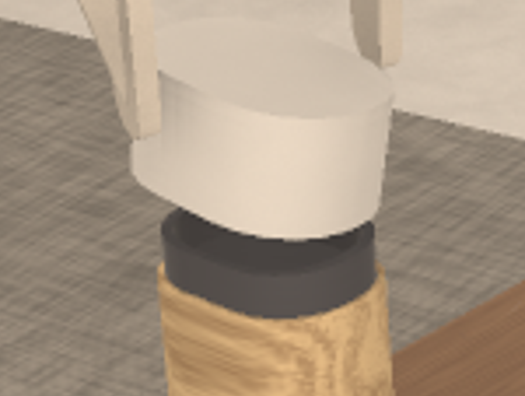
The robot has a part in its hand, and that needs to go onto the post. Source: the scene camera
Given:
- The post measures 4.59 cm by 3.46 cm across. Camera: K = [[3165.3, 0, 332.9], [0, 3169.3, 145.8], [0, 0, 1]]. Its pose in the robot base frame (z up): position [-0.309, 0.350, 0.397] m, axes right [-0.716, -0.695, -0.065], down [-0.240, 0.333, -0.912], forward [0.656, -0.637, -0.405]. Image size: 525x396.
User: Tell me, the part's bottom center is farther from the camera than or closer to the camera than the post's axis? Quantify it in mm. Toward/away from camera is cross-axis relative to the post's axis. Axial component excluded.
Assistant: 1.9 mm farther
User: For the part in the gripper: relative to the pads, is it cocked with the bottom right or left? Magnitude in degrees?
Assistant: 13° left
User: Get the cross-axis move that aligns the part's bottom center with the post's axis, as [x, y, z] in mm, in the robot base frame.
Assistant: [-2.7, -0.1, 0.0]
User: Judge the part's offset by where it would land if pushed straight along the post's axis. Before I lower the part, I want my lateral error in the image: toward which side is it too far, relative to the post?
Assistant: The left.
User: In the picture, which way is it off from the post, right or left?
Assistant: left
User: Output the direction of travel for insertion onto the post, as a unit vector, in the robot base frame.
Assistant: [0.00, 0.00, -1.00]
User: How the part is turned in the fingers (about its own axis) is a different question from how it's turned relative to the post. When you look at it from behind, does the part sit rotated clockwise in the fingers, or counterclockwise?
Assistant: counterclockwise
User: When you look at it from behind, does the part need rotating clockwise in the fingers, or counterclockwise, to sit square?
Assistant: clockwise
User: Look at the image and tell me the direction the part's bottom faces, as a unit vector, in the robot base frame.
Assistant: [0.12, 0.13, -0.98]
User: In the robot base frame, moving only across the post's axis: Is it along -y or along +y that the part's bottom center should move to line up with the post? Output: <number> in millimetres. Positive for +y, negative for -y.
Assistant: -0.1
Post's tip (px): (267, 229)
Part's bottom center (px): (253, 184)
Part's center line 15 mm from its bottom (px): (261, 116)
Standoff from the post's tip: 9.4 mm
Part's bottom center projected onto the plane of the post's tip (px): (257, 226)
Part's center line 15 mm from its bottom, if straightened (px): (248, 116)
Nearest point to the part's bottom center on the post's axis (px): (263, 187)
